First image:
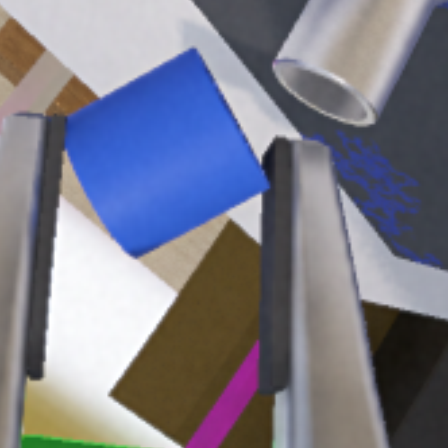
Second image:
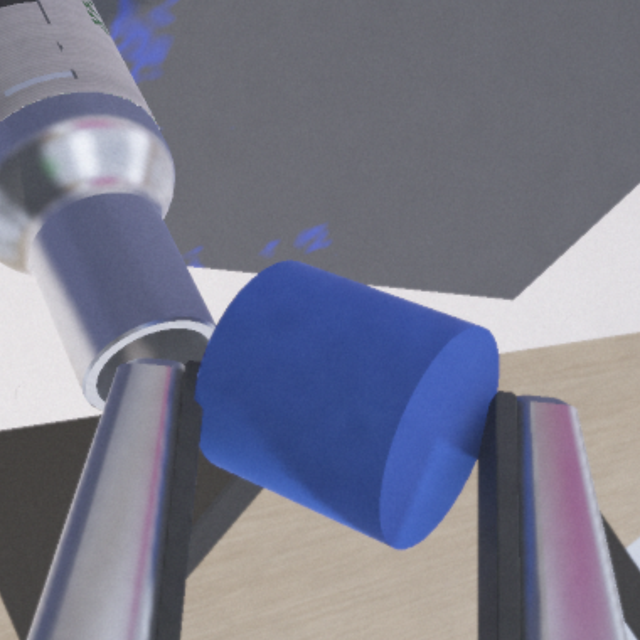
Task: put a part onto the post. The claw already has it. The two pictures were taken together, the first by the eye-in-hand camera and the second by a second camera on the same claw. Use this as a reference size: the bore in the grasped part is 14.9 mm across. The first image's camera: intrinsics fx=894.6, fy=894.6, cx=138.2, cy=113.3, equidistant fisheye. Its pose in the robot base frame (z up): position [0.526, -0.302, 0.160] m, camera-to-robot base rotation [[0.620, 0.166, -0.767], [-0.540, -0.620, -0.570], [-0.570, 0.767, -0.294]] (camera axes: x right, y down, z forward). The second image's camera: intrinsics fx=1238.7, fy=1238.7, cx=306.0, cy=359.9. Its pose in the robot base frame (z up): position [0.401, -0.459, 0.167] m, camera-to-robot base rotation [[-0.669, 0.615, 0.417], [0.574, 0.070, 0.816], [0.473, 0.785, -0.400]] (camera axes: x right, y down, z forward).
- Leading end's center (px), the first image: [233, 116]
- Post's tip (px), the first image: [323, 94]
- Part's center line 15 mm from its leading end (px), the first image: [127, 174]
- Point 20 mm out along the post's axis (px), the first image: [241, 240]
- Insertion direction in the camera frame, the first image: [0.51, -0.84, 0.20]
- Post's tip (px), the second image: [155, 369]
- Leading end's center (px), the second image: [261, 364]
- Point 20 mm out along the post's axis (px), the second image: [236, 545]
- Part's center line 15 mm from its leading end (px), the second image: [403, 423]
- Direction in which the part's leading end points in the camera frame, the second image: [-0.82, -0.33, 0.47]
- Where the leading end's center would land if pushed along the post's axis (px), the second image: [233, 311]
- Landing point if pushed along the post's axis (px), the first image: [259, 71]

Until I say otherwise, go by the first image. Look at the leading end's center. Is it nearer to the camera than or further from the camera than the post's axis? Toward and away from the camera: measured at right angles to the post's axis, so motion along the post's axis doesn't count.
Further

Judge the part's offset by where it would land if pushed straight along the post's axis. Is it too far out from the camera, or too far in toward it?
Too far out from the camera, 4.7 mm.

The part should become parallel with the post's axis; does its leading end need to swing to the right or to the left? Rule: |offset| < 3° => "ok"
Left

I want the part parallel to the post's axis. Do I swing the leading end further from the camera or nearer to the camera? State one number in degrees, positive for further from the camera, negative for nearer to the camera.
14.2

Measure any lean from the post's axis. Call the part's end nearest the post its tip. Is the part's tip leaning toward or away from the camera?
It's leaning toward the camera.

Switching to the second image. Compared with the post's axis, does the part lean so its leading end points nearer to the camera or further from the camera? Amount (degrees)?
Further, 7.0°

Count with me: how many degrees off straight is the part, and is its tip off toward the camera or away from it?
7.0 degrees, away from the camera.
